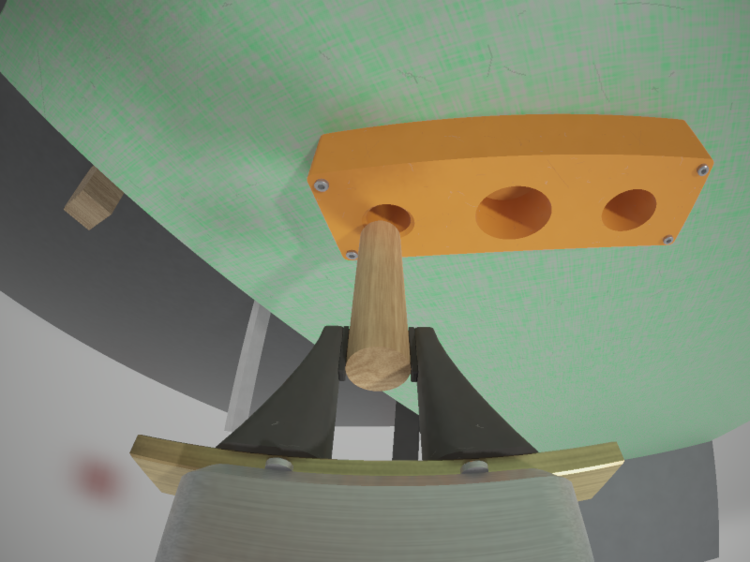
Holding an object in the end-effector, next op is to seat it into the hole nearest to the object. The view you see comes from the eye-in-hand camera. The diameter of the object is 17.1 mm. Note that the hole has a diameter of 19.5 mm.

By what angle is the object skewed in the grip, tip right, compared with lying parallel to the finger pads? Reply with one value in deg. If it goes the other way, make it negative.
0
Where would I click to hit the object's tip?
(380, 239)
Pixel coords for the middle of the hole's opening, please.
(388, 222)
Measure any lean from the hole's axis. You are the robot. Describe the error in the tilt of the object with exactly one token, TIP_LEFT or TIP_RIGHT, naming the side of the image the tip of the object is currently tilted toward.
TIP_LEFT
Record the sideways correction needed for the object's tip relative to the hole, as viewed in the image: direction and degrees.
Right, 2°
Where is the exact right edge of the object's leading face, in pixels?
(400, 240)
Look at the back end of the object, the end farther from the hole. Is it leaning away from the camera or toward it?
Toward it
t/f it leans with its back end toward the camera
true
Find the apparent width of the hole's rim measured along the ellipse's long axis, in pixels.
45 px
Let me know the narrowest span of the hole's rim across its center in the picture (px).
29 px
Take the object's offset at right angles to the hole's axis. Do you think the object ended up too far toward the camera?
No
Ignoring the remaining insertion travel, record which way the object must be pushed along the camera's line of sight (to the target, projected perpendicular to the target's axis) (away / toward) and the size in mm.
Toward, 2.3 mm
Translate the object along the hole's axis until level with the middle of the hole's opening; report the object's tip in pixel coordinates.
(381, 225)
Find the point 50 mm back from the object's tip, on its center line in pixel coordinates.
(379, 311)
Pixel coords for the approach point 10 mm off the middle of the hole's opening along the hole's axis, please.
(386, 240)
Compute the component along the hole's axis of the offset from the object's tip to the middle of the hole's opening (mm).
7.7 mm
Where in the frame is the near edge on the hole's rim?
(389, 207)
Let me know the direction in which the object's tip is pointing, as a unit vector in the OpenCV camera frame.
[0.01, -0.54, 0.84]
